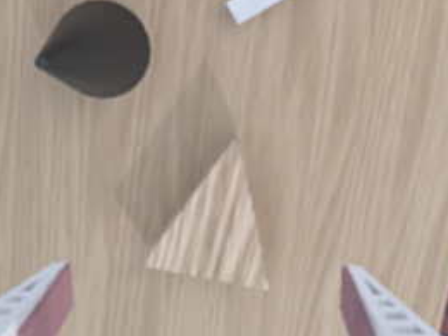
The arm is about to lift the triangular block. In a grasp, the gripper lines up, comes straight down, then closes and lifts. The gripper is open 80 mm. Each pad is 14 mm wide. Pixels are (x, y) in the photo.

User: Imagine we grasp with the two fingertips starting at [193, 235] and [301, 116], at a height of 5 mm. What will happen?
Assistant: A finger hits the triangular block on the way in.
